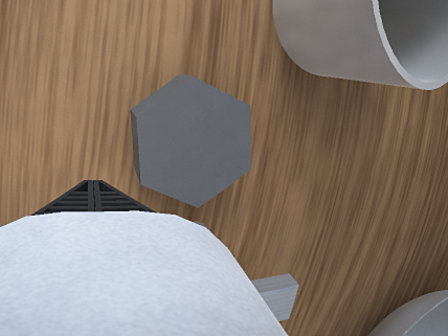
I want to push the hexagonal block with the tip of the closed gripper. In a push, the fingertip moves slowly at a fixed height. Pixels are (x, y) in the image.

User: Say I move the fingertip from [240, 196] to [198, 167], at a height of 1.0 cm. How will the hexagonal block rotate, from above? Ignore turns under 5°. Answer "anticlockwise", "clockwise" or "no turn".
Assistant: clockwise
